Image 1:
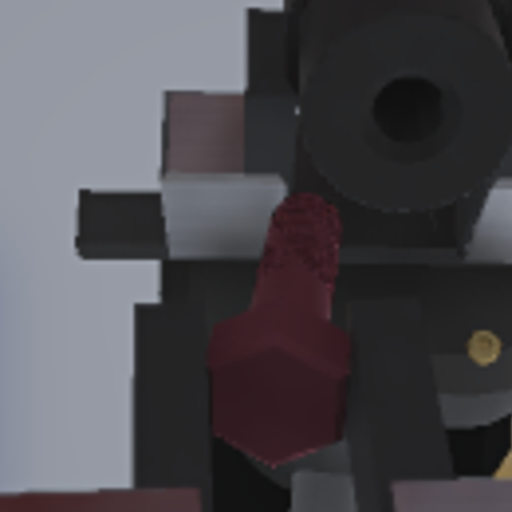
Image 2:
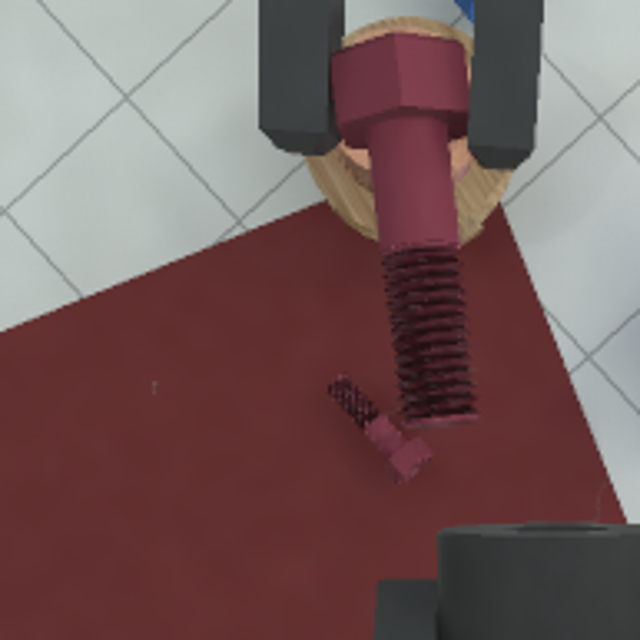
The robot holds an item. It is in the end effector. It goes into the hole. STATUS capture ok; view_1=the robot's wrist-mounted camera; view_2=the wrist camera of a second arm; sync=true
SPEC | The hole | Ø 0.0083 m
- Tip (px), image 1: (306, 224)
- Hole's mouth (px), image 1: (410, 116)
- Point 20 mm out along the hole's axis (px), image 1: (427, 200)
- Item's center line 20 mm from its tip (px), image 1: (289, 318)
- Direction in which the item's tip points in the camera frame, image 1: [0.10, -0.50, 0.86]
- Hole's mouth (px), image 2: (555, 528)
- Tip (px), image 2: (440, 425)
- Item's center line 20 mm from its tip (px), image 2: (416, 216)
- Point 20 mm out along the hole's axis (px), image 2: (554, 335)
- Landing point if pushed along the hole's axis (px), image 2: (441, 534)
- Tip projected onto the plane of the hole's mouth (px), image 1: (303, 179)
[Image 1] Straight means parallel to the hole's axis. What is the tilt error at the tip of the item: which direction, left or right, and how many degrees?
Right, 6°
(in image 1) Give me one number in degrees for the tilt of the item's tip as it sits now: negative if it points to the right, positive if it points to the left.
-6°
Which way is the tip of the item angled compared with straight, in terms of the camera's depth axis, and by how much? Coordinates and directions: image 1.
Away from the camera, 3°
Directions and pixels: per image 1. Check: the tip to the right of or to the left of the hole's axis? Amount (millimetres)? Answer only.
Left, 13 mm
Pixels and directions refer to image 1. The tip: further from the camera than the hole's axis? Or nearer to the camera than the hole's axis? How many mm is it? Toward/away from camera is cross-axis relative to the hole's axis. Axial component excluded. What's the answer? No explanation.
Further, 6 mm
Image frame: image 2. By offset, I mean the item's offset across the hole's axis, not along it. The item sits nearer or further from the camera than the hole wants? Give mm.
Nearer, 8 mm.
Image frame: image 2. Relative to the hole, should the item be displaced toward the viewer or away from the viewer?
Away from the viewer
